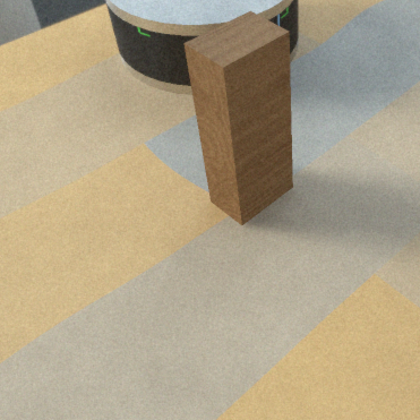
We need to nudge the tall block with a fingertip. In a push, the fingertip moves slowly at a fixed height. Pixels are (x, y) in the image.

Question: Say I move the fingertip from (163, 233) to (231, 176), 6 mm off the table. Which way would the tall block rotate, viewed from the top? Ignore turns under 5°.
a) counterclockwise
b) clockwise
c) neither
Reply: b
